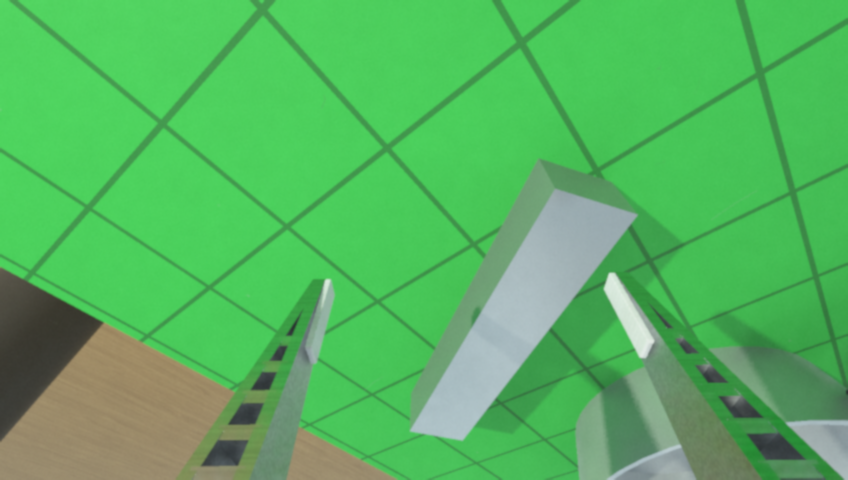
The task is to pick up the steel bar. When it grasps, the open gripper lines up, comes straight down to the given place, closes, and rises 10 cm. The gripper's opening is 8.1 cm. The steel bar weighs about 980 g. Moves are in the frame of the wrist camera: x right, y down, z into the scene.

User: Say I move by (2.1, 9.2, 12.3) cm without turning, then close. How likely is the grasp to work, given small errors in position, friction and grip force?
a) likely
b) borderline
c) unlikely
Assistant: c
